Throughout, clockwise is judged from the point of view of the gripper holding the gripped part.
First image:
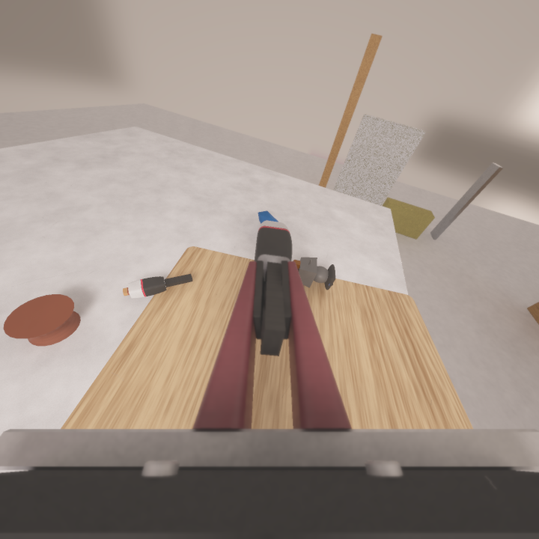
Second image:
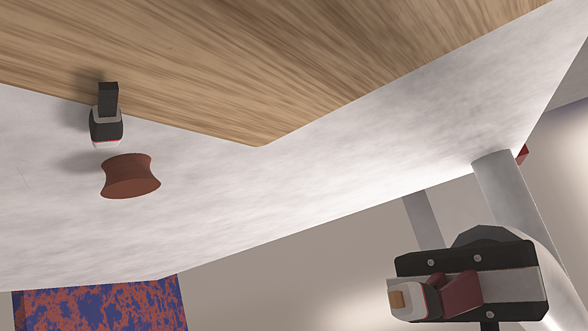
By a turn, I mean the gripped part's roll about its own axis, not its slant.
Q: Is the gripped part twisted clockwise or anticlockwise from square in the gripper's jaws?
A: Clockwise
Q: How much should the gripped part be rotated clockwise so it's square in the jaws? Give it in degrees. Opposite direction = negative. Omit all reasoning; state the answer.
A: -8
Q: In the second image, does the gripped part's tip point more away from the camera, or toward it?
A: Toward
